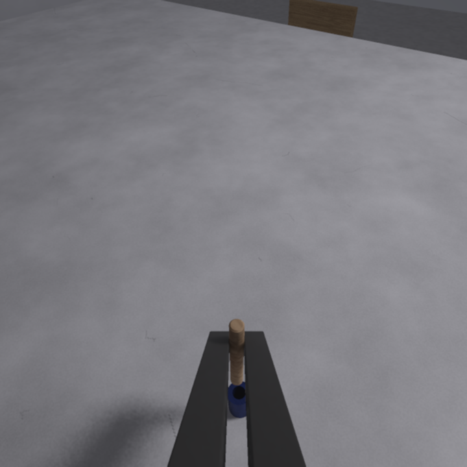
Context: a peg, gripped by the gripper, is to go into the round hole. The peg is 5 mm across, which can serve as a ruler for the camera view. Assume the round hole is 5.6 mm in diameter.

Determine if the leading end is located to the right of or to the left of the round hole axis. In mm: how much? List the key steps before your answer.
Leading end at [236, 379], round hole at [239, 392]
Gap along the axis ≈ 12.6 mm
Pushed straight in, it lands at [237, 392]
Its miss has a component of 1.3 px left
Scale that way ≈ 2.41 px/mm
Offset = 1.3 / 2.41 = 0.5 mm
Answer: left, 0.5 mm
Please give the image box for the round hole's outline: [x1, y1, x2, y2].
[232, 385, 245, 399]
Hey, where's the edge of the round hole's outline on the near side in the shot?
[239, 399]
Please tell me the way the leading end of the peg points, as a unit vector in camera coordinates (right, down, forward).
[0.00, 0.70, 0.71]
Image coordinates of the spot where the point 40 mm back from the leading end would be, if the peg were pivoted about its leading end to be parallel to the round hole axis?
[232, 325]
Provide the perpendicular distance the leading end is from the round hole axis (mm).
0.6 mm
